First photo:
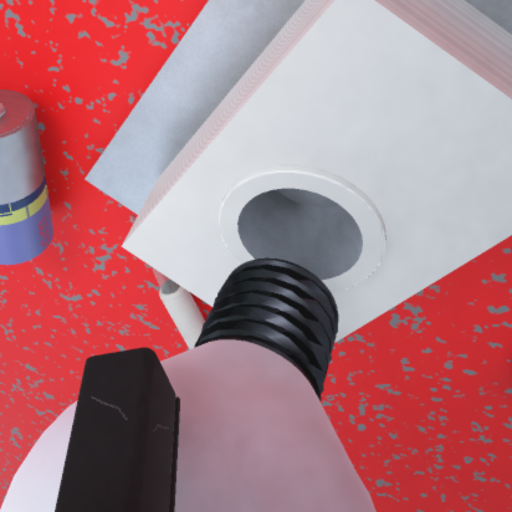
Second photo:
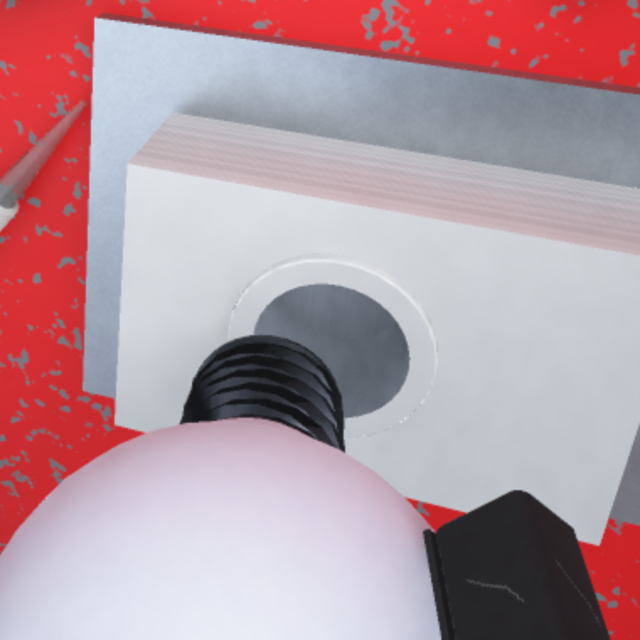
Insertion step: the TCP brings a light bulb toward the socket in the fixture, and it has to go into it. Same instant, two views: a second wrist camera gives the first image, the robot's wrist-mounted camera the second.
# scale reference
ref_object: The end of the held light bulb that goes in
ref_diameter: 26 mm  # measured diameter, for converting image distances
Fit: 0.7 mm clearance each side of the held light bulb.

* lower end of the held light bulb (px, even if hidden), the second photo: x=265, y=400
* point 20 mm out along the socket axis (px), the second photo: x=314, y=426

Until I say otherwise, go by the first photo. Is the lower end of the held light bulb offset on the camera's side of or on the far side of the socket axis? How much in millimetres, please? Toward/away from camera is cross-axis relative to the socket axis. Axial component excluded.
9.6 mm to the far side

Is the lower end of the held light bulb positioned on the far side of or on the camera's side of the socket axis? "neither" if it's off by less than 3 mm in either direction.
far side
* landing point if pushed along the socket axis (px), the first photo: x=289, y=265
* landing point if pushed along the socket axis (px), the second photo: x=277, y=360
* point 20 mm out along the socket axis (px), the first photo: x=281, y=305
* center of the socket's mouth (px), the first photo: x=298, y=236
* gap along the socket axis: 11.7 mm

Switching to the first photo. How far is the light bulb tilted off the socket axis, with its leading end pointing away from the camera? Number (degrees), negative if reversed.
8

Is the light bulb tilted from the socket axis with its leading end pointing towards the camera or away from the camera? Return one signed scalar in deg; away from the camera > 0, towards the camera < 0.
8
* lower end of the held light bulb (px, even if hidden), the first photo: x=279, y=303
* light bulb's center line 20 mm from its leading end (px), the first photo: x=256, y=371
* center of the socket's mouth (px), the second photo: x=329, y=352
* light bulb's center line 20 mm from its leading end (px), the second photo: x=256, y=474

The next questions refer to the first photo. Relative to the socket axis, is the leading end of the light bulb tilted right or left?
right

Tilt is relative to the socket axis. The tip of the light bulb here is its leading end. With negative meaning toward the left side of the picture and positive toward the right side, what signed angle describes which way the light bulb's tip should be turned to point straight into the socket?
-3°

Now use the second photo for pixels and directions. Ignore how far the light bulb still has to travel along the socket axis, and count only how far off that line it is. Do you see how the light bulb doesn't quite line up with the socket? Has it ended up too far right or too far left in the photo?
It's ended up too far left.
